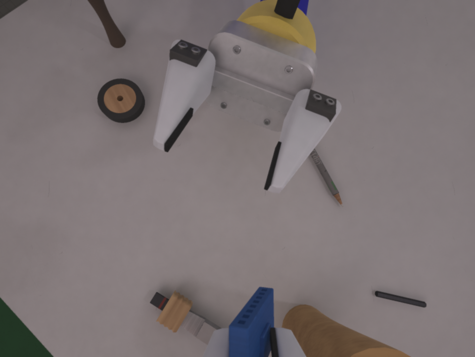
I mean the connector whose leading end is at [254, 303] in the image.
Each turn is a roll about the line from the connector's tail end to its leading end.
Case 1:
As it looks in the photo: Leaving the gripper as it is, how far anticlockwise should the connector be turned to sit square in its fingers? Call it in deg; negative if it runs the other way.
19.9

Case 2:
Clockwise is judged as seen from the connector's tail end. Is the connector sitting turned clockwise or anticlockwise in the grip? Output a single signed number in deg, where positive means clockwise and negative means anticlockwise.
-19.9

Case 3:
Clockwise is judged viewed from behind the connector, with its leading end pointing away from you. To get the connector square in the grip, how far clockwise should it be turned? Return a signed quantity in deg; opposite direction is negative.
19.9

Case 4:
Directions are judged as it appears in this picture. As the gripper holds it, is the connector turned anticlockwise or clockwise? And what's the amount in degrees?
19.9° clockwise
